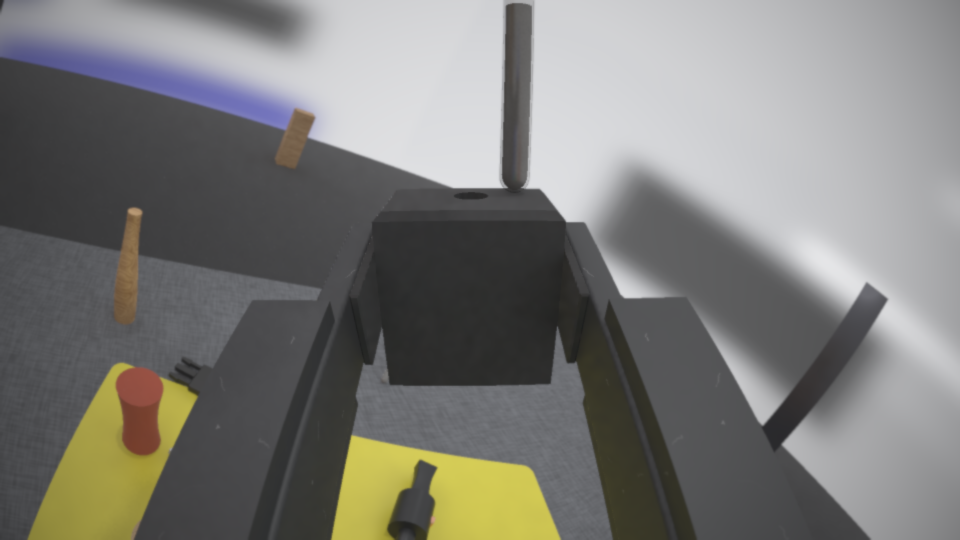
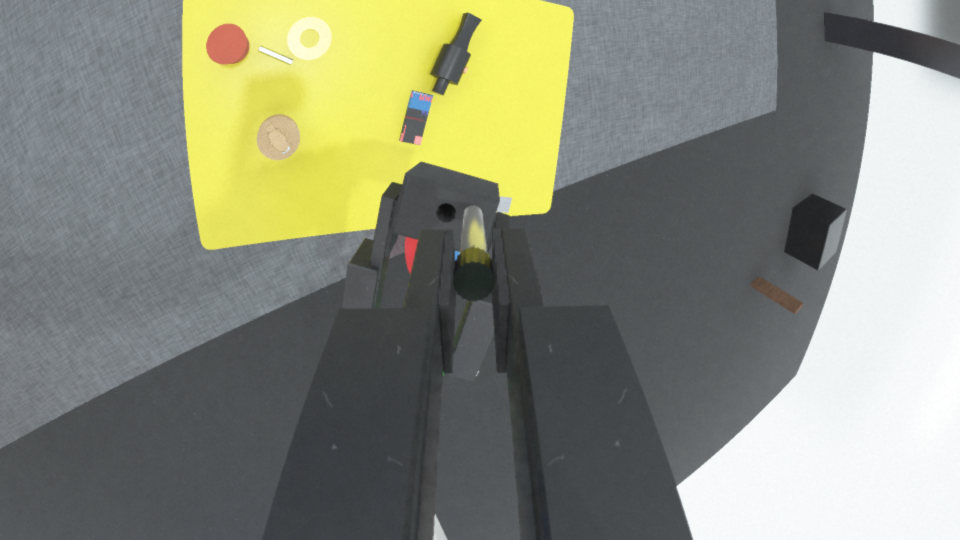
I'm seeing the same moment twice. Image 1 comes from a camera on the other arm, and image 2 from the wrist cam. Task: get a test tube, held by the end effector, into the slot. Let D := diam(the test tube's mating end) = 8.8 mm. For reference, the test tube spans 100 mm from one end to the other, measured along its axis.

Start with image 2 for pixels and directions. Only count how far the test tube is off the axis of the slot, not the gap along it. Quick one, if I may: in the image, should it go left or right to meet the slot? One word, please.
left
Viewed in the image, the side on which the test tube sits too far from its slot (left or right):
Right
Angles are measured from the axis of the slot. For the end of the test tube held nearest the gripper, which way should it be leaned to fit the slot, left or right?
left
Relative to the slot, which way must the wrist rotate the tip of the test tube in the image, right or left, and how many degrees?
Right, 2.3 degrees
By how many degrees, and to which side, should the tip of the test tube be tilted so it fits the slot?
2.3° to the right
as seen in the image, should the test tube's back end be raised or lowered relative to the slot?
it should be lowered.
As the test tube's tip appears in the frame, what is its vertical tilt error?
Tip tilted down
